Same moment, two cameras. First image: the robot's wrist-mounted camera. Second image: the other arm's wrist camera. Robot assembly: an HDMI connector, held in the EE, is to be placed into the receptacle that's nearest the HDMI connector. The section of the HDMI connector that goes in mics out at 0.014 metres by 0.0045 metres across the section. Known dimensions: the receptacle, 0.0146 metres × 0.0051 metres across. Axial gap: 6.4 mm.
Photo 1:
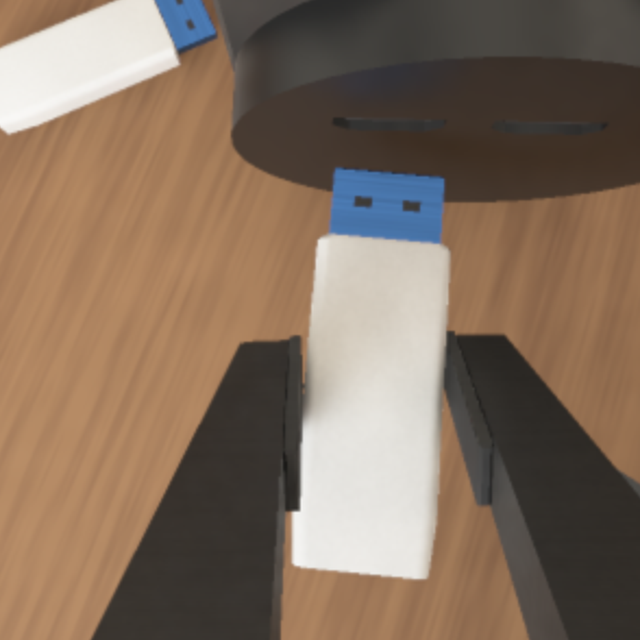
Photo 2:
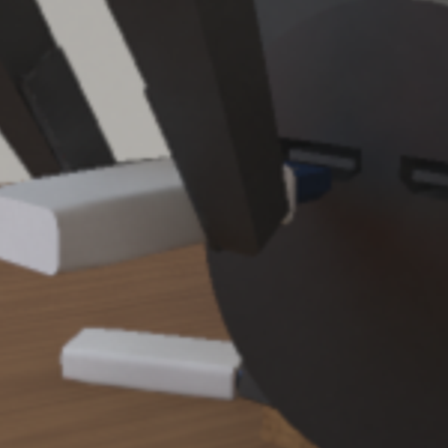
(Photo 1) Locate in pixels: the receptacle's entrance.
(388, 124)
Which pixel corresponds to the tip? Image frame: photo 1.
(388, 175)
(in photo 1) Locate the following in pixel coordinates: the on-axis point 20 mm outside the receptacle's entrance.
(388, 278)
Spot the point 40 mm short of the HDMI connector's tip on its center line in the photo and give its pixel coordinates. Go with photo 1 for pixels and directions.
(364, 504)
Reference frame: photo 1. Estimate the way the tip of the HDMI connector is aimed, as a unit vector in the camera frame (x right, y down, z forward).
[0.09, -0.96, 0.27]
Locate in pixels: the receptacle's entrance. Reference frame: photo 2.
(318, 160)
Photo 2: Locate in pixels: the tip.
(292, 178)
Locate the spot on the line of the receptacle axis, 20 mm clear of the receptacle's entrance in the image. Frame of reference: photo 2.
(229, 178)
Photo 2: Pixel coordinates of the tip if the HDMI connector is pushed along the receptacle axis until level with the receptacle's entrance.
(318, 172)
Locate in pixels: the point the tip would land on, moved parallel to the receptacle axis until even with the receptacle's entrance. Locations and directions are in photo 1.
(388, 128)
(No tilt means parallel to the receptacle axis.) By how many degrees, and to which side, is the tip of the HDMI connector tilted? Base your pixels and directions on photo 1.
4° to the right
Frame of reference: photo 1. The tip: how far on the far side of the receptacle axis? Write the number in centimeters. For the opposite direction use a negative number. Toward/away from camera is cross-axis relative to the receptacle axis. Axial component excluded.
0.2
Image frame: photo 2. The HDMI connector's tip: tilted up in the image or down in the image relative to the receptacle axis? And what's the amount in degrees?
down, 1°
